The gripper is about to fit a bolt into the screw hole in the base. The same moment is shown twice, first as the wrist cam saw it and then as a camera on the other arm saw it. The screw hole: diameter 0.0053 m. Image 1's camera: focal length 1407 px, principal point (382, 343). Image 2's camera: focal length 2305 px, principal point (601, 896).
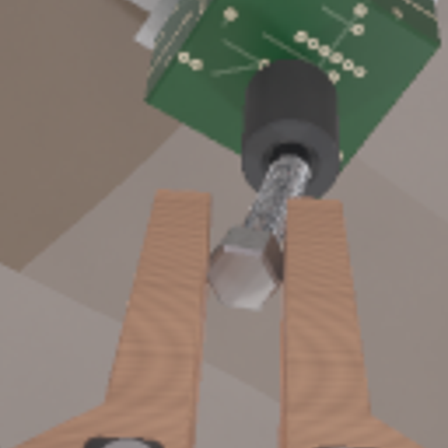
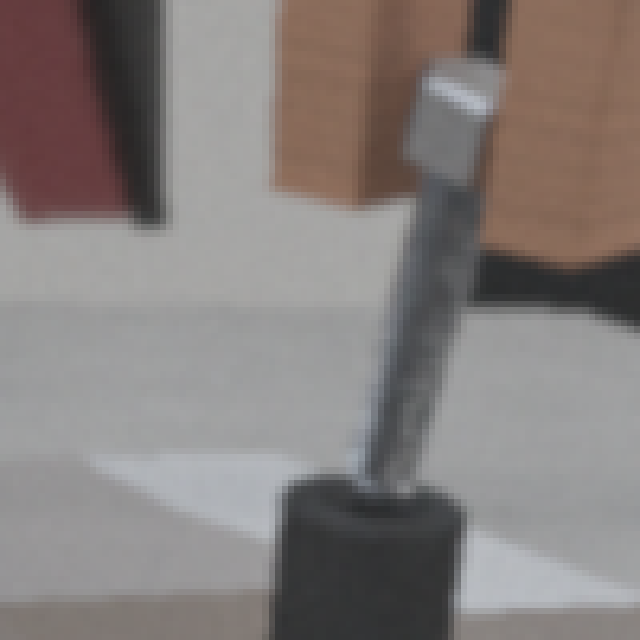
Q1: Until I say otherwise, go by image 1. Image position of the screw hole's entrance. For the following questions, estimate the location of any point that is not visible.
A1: (290, 164)
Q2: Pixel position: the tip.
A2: (290, 171)
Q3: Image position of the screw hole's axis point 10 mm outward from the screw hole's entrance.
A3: (290, 207)
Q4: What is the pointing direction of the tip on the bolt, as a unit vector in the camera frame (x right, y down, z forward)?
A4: [0.15, -0.54, 0.83]
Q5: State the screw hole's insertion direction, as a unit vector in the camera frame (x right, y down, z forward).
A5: [-0.05, -0.62, 0.78]
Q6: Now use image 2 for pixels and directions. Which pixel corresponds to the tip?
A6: (377, 477)
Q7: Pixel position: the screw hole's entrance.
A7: (375, 500)
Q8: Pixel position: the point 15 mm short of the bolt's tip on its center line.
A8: (435, 270)
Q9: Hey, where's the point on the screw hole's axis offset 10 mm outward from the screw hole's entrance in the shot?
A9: (391, 354)
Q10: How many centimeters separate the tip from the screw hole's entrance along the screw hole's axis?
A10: 0.16 cm
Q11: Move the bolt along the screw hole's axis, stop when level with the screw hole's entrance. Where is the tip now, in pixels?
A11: (375, 500)
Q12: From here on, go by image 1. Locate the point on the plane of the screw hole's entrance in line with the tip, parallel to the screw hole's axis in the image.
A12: (290, 164)
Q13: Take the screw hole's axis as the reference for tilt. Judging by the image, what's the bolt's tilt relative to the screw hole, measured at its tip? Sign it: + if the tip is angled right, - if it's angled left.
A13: 11.5°
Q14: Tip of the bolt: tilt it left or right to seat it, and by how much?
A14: Left by 11.5°
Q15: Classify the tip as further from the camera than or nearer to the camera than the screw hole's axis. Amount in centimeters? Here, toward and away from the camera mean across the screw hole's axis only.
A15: 0.00 cm
